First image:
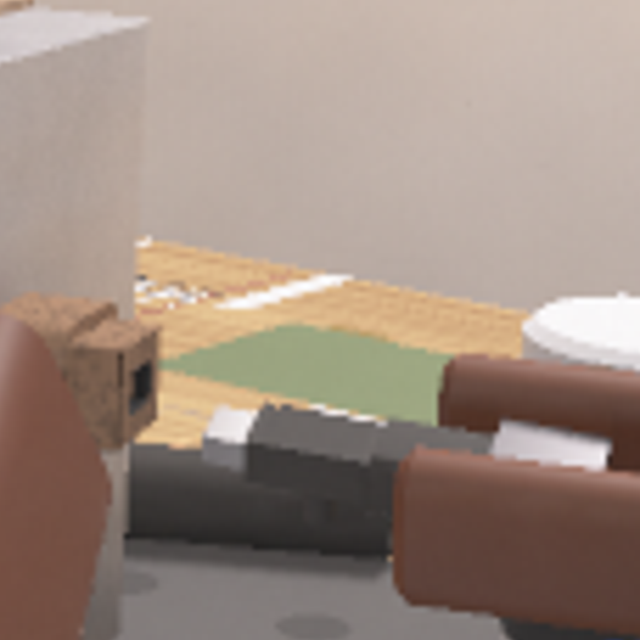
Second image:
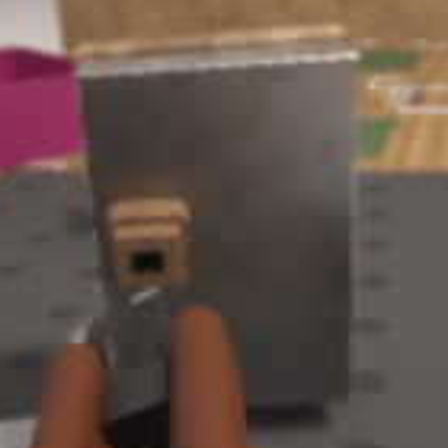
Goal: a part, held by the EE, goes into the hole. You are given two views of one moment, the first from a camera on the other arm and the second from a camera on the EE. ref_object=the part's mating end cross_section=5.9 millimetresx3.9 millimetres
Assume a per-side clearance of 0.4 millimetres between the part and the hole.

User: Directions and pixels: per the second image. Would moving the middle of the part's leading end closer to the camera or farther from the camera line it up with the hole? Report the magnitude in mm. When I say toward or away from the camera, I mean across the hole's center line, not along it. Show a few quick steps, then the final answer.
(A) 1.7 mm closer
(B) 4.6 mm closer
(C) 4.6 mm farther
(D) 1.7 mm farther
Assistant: The second image: tip at (147, 298), hole at (147, 262)
The first image: tip at (210, 433), hole at (140, 387)
Let g be the gap along the axis, d the offset away from the second image's camera, and s the offset to the right in the second image
s ≈ 0.4 mm
In the second image it looks 7.7 mm out along the axis: 0.39 g + 0.92 d = 7.7
In the first image it looks 8.8 mm out along the axis: 0.95 g + 0.05 d + 0.3 s = 8.8
Solving: g = 8.9 mm, d = 4.6 mm
Answer: B
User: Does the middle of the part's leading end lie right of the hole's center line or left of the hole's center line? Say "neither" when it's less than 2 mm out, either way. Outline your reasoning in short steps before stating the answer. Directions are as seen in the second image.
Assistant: Tip at (147, 298), hole at (147, 262)
Gap along the axis ≈ 8.8 mm
Pushed straight in, it lands at (148, 281)
Its miss has a component of 2.0 px right
Scale that way ≈ 4.56 px/mm
Offset = 2.0 / 4.56 = 0.4 mm
Answer: neither
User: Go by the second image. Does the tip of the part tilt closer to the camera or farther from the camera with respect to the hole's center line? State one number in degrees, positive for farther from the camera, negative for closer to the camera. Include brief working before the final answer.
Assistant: If it were straight, the part would be seen about 25° from end-on
It's seen about 29° from end-on
Its tail end leans 29 - 25 = 4° farther from the camera, so its tip points closer to the camera
Answer: -4
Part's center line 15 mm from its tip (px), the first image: (332, 456)
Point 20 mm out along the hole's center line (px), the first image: (304, 406)
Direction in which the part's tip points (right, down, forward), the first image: [-0.97, -0.16, 0.17]
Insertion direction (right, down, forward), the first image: [-0.98, -0.10, 0.18]
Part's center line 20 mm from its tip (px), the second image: (146, 348)
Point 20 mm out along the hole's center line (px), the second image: (145, 301)
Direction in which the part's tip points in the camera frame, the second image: [-0.01, -0.50, 0.87]
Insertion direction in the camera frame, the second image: [0.00, -0.45, 0.89]
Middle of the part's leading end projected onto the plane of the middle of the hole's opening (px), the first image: (138, 425)
